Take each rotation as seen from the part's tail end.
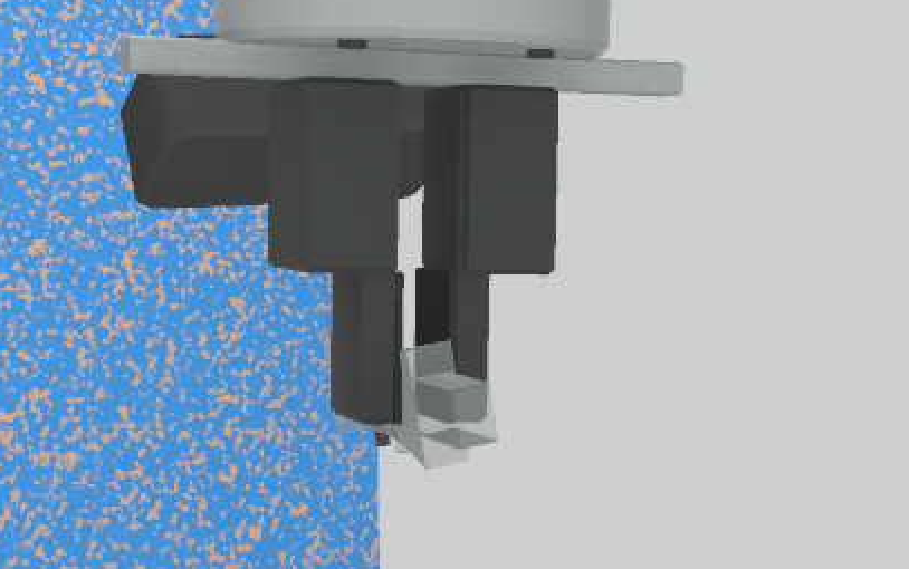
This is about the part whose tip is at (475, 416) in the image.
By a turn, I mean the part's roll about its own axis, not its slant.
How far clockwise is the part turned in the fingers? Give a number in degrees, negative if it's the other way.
+10
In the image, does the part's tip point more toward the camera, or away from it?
toward
